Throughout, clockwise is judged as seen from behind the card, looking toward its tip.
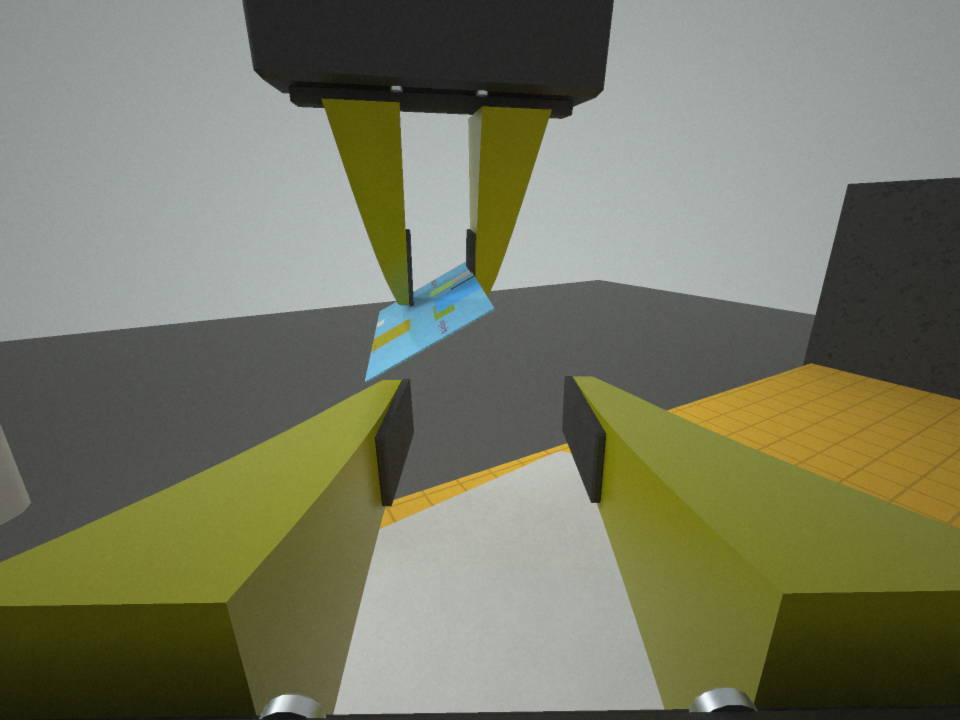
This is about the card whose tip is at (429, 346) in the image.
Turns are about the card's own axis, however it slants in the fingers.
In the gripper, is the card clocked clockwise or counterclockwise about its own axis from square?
clockwise

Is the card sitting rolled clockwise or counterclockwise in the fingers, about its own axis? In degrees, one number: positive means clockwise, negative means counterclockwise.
+30
